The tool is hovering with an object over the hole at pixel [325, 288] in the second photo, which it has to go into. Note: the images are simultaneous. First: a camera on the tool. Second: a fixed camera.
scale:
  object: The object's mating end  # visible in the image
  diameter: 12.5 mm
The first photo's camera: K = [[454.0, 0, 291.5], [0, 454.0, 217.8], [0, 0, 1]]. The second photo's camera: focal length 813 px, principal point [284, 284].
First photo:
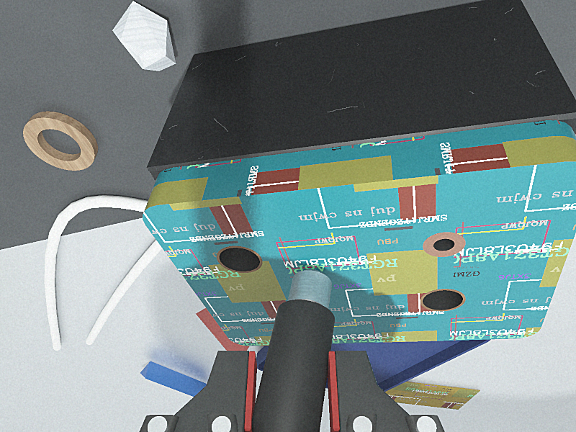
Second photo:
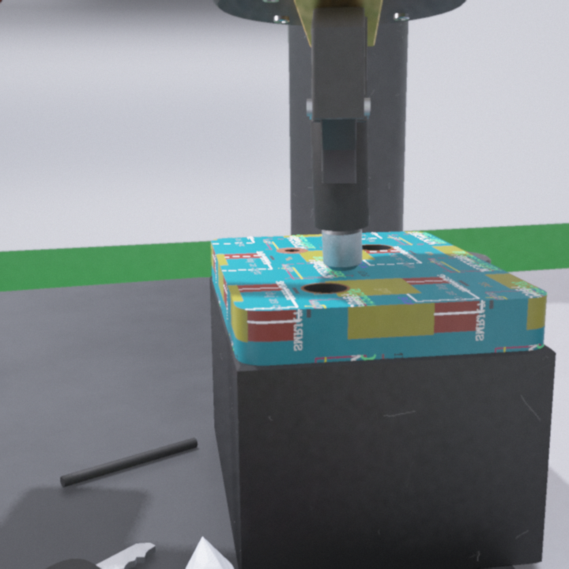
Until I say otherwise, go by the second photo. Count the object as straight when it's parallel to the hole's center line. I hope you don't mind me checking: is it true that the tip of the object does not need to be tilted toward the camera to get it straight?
No

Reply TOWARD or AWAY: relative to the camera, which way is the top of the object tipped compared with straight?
TOWARD

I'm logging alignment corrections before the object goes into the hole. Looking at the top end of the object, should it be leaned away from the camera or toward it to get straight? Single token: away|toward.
away

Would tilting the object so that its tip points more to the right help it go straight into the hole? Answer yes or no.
no

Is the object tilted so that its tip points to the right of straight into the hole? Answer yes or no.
yes

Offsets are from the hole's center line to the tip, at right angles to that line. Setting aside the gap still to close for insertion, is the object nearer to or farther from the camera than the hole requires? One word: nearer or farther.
farther

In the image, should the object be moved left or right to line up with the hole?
Left
